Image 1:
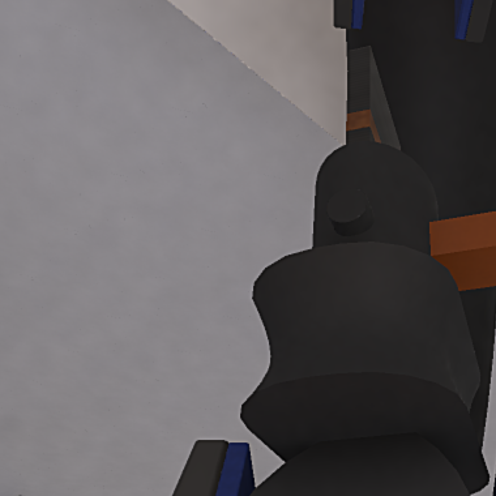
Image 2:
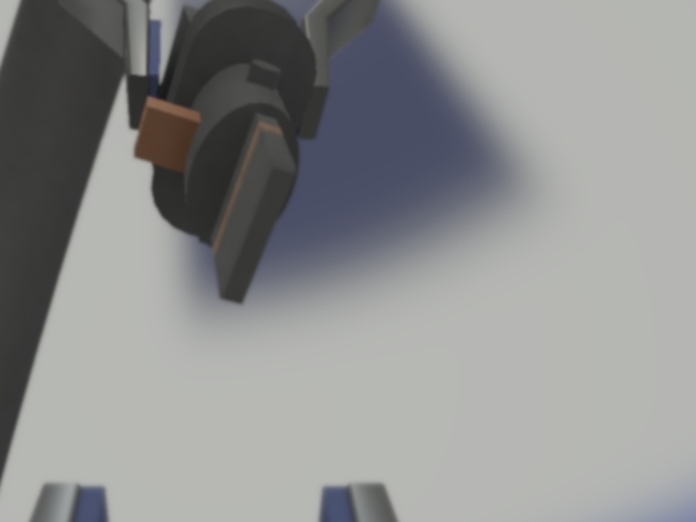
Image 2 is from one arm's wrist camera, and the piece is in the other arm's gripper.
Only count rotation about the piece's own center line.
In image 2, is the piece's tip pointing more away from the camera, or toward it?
Toward

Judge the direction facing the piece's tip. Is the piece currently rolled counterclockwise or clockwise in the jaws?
Clockwise
